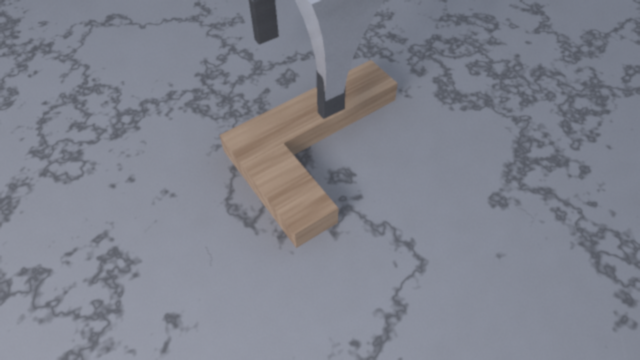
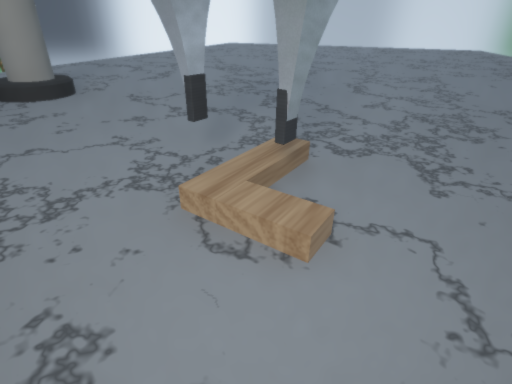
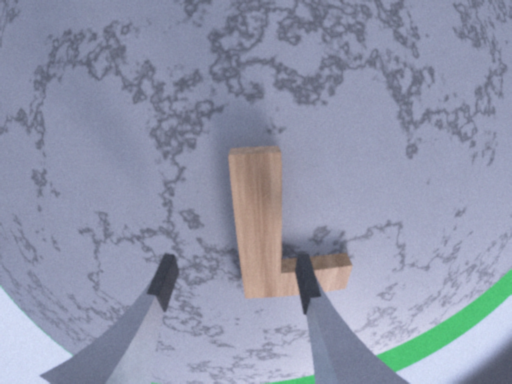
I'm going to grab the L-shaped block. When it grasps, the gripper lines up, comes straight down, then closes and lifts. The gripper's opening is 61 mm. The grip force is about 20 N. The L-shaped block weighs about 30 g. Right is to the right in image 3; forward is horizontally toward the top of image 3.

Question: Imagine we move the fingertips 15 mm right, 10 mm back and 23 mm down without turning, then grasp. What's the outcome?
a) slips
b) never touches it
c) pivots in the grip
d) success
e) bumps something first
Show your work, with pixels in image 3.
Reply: Open fingertips: (213, 250) and (312, 248)
Their height above the table: 7 mm
Way in: clear.
The fingers overlap it by 6 mm from their tips.
Width at the pads: 24 mm
Once gripped, the pads press on it head-on.
Weight: about 30 g
Center of mass: (279, 250), 12 mm horizontally from the middle of where it's gripped
The pads can hold that.
Answer: d
